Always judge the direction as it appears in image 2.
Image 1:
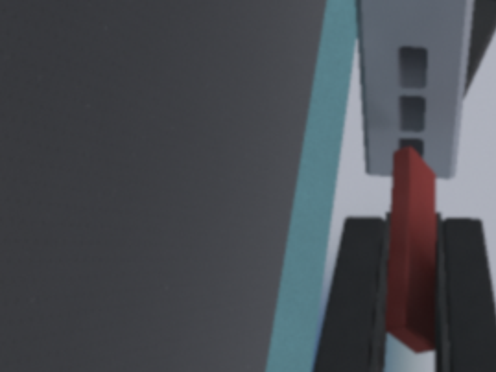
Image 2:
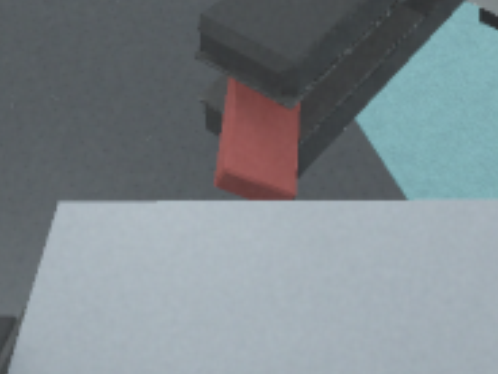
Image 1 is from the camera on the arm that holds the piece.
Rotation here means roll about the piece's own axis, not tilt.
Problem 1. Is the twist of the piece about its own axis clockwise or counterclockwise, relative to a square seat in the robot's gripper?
Clockwise

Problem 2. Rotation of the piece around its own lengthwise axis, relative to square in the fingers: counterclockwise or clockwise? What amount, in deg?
Clockwise, 27 degrees
